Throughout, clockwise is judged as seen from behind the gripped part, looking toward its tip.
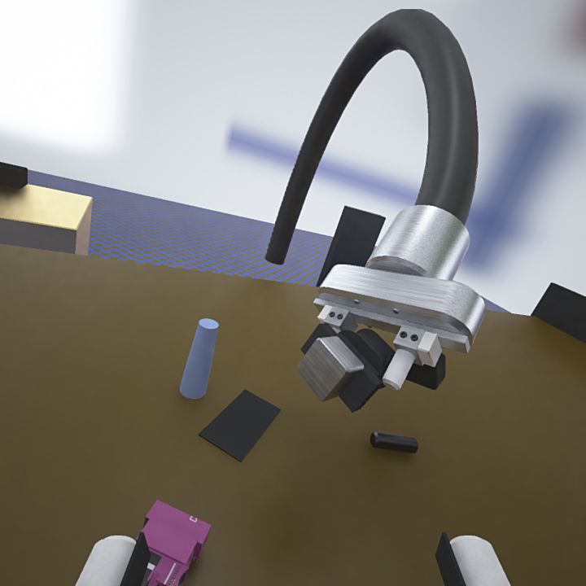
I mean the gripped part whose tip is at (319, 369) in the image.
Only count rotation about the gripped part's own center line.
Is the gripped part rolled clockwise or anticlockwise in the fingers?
Anticlockwise
